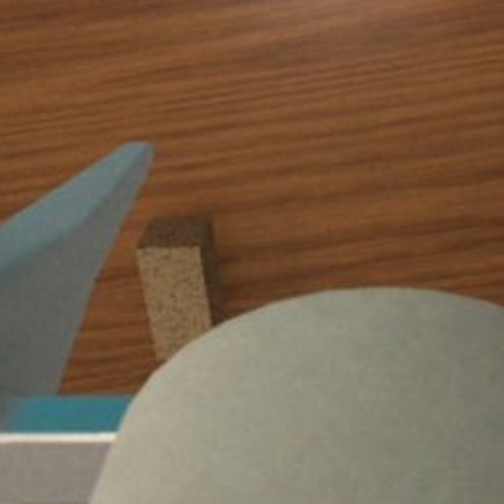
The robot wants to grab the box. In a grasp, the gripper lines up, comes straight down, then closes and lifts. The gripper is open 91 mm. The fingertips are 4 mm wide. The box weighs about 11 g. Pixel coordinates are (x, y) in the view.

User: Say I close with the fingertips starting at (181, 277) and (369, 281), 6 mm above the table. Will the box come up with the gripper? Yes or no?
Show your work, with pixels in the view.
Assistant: Way in: a finger hits the box at (171, 300).
Answer: No
